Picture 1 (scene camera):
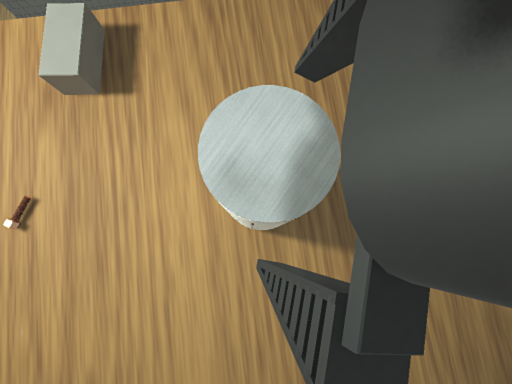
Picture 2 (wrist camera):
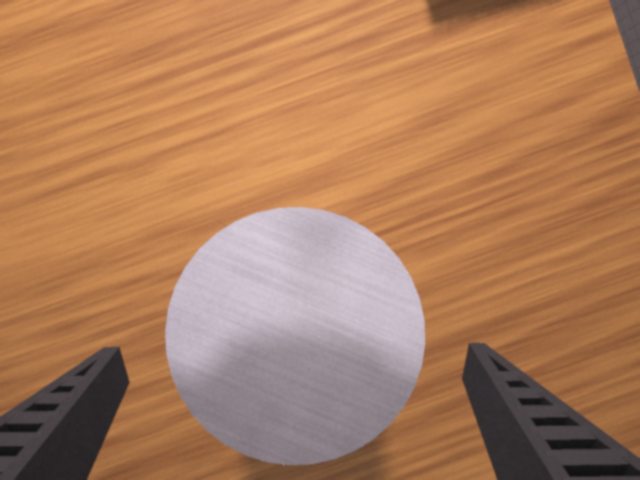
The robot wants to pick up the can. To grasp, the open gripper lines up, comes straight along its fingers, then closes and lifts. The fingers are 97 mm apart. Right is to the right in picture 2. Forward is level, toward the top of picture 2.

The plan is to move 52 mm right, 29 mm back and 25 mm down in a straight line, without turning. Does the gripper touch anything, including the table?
Yes.
